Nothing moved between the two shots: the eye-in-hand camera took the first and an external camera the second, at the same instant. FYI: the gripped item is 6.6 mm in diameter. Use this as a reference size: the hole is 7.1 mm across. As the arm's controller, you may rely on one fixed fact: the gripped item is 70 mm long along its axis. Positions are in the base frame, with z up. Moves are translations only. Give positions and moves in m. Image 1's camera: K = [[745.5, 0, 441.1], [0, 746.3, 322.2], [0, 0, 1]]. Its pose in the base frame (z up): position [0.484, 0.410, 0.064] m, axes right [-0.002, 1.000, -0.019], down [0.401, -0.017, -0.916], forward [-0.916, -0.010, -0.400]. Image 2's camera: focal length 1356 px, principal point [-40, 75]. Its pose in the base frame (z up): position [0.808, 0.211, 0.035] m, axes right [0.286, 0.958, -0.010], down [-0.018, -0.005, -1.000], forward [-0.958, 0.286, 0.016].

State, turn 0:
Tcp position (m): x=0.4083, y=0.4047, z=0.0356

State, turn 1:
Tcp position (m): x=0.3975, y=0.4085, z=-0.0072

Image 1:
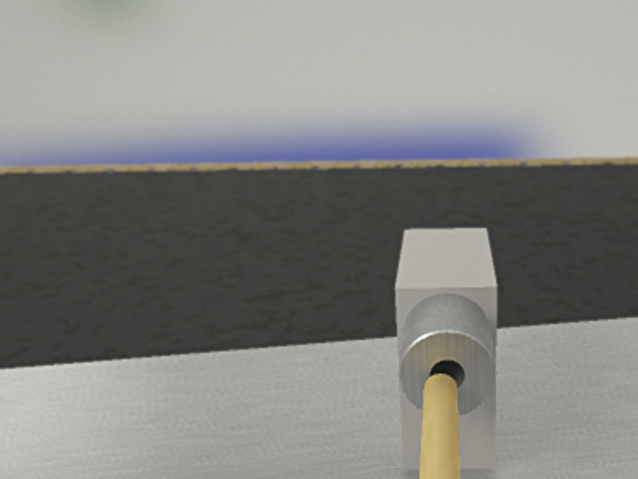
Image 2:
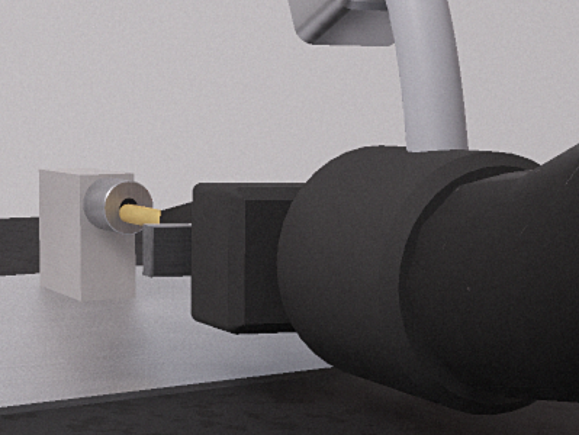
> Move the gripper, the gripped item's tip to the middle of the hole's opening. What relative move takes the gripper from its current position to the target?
x=-0.0018, y=0.0014, z=0.0018
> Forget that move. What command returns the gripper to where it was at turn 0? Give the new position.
x=0.4083, y=0.4047, z=0.0356
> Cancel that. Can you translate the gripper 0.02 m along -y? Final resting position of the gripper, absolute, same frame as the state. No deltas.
x=0.3975, y=0.3885, z=-0.0072
